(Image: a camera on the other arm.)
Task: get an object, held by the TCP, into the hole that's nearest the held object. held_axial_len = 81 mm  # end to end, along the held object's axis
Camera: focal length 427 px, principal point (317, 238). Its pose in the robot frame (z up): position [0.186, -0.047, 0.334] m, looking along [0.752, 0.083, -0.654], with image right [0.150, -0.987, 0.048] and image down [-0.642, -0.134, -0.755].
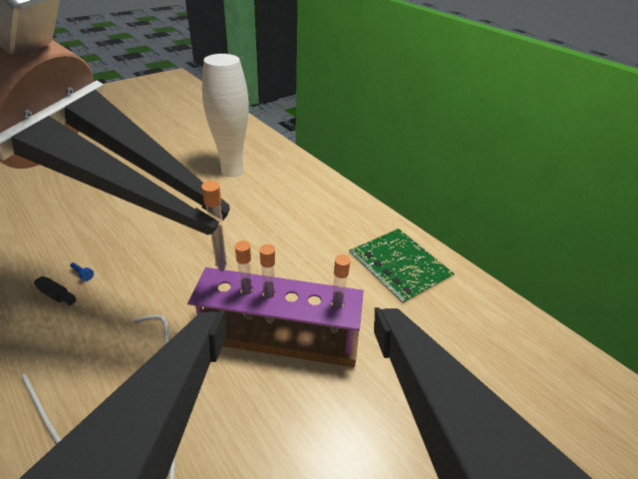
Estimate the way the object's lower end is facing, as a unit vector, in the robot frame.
[0.06, 0.03, -1.00]
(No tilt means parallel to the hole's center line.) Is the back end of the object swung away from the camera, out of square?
No
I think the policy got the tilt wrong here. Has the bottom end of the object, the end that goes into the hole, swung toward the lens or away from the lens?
away
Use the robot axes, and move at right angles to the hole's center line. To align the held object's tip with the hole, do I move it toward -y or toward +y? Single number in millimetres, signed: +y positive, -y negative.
-1.2
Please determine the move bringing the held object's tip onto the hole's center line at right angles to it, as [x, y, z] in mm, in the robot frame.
[-2.7, -1.2, 0.0]
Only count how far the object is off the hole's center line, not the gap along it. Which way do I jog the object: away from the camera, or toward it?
toward
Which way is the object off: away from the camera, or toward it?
away
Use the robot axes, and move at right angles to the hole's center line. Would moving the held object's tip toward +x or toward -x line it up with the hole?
-x
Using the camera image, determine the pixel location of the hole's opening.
(224, 286)
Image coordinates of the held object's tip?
(222, 271)
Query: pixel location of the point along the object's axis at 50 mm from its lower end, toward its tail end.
(215, 222)
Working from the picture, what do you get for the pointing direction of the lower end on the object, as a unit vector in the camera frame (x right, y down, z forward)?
[-0.07, 0.71, 0.70]
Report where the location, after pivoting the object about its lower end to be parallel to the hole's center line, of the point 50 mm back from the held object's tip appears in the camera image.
(214, 219)
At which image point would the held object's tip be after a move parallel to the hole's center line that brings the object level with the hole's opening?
(223, 283)
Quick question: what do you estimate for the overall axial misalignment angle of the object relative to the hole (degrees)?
4 deg
